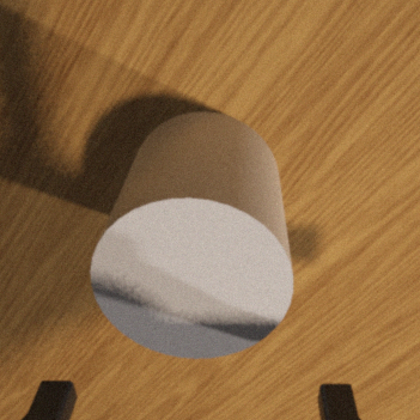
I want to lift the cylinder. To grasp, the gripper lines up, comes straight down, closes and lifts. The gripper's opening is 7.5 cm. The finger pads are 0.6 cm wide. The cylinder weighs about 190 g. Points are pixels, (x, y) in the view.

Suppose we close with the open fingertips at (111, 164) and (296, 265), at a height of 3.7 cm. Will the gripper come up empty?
No
